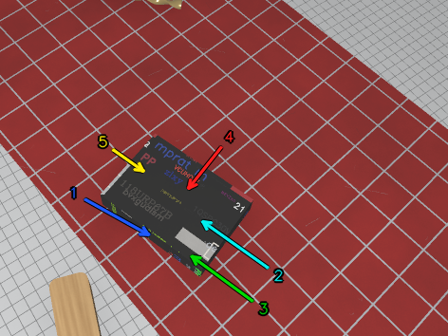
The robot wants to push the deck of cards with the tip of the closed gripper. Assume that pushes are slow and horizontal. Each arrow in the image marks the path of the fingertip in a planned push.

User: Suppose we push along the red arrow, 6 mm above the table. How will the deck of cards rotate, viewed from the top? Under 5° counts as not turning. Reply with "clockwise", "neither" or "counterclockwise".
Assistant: neither
